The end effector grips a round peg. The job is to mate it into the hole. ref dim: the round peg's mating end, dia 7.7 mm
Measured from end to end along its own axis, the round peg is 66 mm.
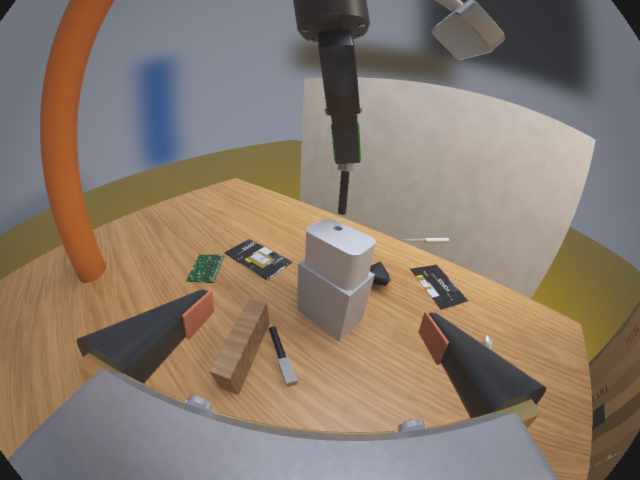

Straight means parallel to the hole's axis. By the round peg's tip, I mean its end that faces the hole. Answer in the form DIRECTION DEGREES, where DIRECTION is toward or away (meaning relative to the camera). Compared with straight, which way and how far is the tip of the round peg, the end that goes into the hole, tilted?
toward 8
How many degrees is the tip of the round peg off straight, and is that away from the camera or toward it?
8°, toward the camera
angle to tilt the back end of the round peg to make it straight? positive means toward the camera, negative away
+8°
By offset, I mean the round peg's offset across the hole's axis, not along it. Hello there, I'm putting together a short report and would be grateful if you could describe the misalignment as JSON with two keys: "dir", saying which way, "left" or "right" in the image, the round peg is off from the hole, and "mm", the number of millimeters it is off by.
{"dir": "right", "mm": 2.2}
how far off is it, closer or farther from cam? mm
farther, 13.2 mm
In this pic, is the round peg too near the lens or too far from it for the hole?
Too far
